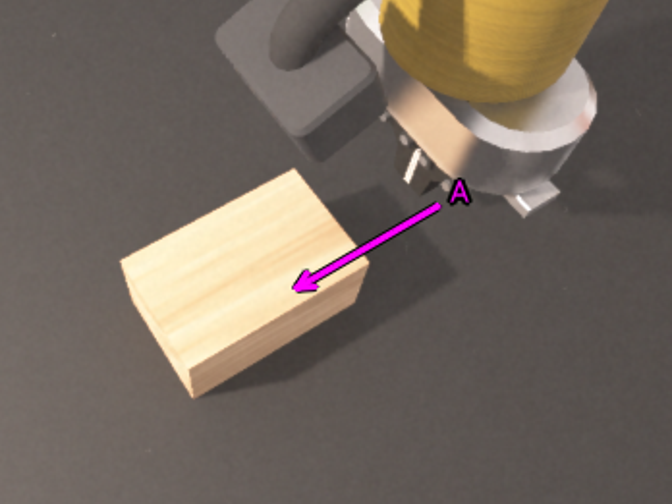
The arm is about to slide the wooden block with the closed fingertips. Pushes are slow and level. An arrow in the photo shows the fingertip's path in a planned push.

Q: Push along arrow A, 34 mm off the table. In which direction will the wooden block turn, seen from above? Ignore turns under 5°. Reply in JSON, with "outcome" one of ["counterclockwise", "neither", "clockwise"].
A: {"outcome": "clockwise"}
